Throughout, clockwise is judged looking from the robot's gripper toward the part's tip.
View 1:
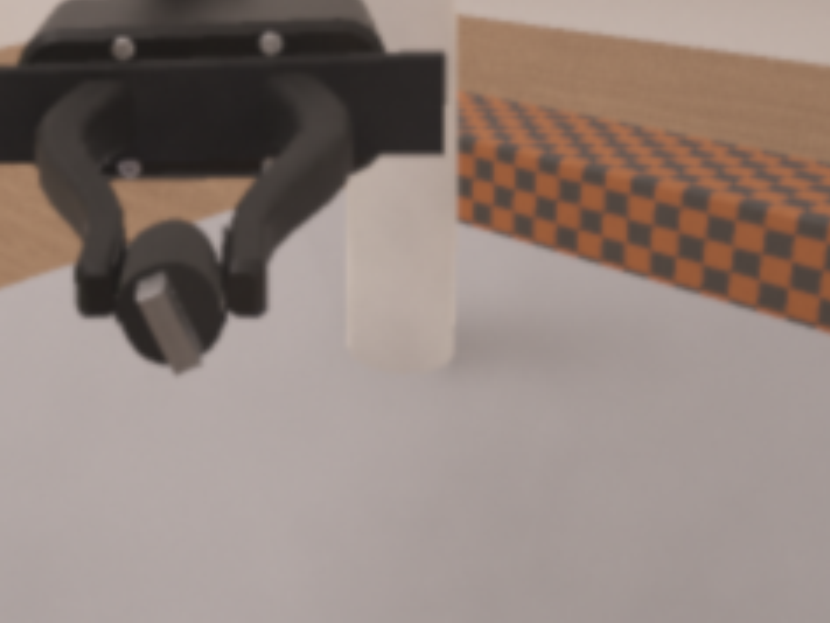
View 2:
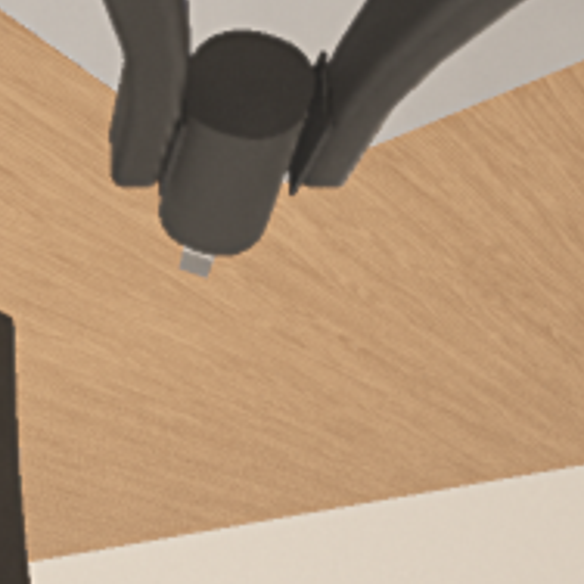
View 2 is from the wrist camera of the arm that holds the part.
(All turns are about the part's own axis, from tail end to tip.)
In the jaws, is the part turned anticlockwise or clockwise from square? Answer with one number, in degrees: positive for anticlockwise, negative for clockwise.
-23.3

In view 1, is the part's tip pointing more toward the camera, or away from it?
toward
